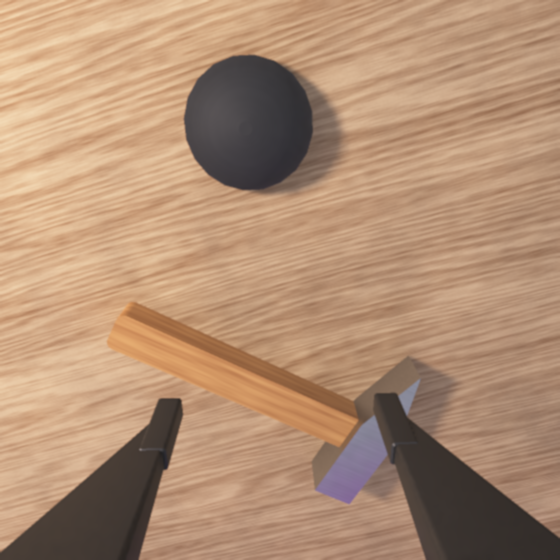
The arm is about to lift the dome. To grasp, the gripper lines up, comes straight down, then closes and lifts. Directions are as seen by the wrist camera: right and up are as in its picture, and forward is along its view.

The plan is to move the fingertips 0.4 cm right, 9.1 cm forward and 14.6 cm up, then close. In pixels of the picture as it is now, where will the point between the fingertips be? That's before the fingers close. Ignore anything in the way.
(285, 74)

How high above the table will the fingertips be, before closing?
1.8 cm

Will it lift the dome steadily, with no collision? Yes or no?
No
